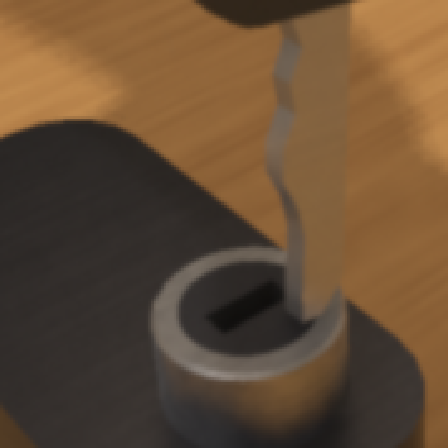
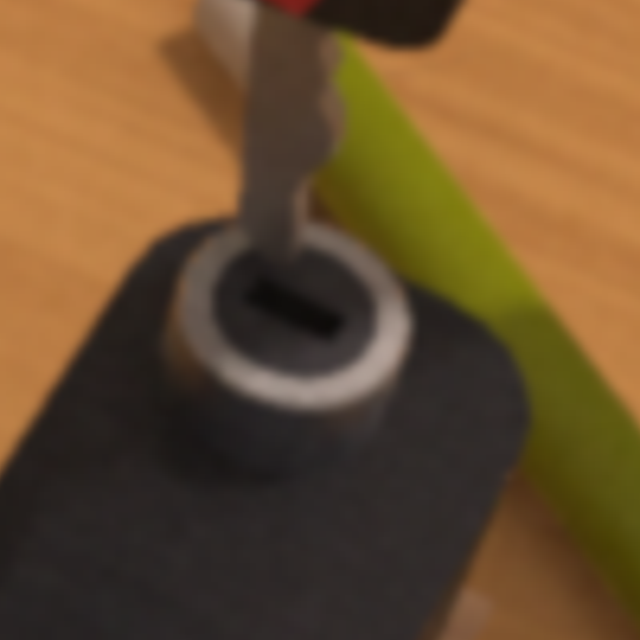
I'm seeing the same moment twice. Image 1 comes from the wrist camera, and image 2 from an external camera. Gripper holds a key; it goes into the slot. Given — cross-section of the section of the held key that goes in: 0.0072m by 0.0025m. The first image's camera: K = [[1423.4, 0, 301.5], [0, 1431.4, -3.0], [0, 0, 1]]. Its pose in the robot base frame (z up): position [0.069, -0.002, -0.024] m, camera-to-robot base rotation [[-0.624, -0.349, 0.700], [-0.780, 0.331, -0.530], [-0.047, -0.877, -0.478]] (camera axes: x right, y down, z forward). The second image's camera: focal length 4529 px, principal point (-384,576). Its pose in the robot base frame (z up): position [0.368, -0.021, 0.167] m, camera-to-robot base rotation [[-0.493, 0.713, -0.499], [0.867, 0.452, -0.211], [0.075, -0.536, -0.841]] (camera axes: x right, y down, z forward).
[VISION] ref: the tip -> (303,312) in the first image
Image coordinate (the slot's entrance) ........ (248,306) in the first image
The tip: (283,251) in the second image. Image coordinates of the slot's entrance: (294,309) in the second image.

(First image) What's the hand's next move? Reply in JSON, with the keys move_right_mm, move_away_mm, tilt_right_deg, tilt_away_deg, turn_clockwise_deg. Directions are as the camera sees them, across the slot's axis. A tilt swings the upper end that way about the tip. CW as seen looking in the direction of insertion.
{"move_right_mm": -5.0, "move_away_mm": 1.8, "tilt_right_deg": -4, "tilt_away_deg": -7, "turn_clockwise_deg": 0}
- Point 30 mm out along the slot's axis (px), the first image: (224,22)
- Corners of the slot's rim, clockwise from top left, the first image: (203,317), (271,279), (292,296), (224,334)
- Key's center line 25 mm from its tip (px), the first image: (307,59)
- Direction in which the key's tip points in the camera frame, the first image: [-0.01, 0.93, 0.36]
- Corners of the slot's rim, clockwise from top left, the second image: (257,273), (348,318), (331,346), (240,301)
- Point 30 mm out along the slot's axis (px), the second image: (379,63)
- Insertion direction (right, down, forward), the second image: [-0.07, 0.54, 0.84]
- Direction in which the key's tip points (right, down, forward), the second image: [0.07, 0.54, 0.84]
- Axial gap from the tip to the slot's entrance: 0.4 mm
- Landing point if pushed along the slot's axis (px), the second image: (282,254)
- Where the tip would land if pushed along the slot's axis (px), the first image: (303,315)

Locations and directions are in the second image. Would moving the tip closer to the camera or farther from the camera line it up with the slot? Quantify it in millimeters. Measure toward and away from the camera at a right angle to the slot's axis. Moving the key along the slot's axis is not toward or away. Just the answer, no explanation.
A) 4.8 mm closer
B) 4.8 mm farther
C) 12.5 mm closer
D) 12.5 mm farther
A

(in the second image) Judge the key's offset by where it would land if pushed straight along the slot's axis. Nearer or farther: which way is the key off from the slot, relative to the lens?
Farther
